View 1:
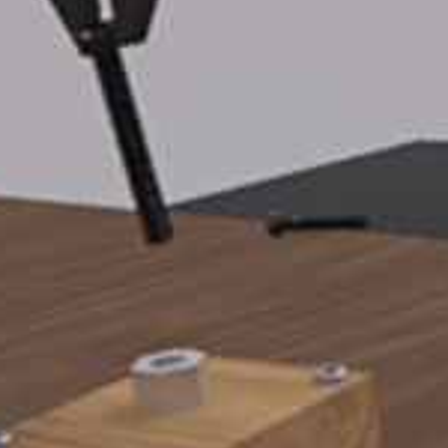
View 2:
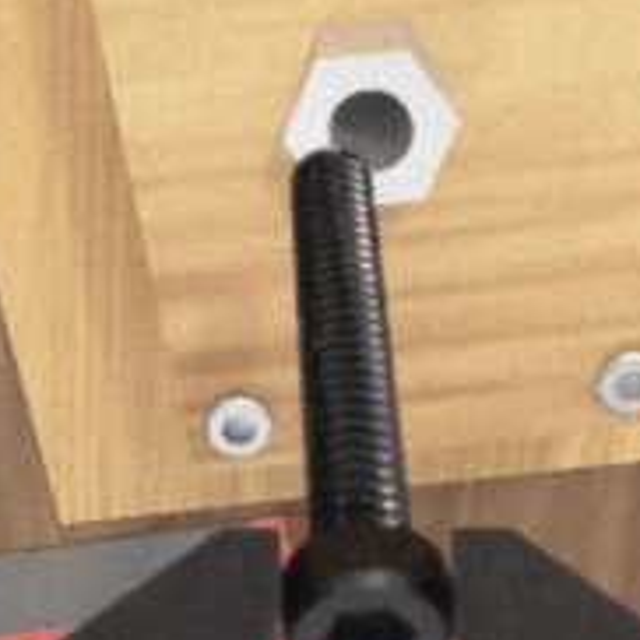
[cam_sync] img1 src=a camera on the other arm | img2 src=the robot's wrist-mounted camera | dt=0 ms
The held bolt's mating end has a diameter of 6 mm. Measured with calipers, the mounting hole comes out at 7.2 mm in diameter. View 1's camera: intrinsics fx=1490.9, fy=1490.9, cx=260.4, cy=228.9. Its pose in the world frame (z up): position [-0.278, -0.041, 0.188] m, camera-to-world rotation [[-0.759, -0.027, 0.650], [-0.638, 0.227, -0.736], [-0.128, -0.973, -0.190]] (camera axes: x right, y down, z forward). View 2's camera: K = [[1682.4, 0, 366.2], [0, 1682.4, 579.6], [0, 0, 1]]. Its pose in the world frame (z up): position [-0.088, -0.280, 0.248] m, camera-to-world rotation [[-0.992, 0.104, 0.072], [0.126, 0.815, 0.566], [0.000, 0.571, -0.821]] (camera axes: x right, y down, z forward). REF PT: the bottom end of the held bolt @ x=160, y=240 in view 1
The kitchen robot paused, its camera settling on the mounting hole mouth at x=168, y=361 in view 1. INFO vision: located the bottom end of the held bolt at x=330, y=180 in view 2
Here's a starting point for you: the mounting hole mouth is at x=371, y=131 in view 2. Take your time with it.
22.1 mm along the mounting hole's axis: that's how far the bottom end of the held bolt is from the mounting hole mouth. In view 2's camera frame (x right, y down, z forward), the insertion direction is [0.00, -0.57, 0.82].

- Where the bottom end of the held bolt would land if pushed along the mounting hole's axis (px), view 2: x=335, y=78
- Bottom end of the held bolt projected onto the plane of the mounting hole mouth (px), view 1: x=176, y=352
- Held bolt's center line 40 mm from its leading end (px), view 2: x=365, y=600
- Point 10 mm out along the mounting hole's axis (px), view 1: x=160, y=310
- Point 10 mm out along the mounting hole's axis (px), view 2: x=371, y=176

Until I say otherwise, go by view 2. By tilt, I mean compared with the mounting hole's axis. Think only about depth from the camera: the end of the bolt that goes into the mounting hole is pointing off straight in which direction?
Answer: Toward the camera

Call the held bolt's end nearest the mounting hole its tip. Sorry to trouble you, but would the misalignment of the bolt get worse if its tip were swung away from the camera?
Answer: No
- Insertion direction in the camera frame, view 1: [0.13, 0.97, 0.19]
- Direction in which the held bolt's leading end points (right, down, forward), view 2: [-0.06, -0.73, 0.68]
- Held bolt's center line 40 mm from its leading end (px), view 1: x=101, y=40

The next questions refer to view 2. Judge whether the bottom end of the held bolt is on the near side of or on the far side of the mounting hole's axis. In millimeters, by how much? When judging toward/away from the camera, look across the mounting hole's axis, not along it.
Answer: Near side, 4.4 mm

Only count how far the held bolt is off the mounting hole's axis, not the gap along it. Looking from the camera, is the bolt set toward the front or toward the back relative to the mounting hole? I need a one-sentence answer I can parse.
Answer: It is set toward the front.

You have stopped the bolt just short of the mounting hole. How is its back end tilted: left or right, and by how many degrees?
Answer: Right, 4°

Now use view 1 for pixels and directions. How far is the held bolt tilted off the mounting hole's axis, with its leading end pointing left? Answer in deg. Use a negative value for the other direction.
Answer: -8

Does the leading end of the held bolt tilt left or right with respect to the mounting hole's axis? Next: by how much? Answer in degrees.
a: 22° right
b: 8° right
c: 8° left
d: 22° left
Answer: b
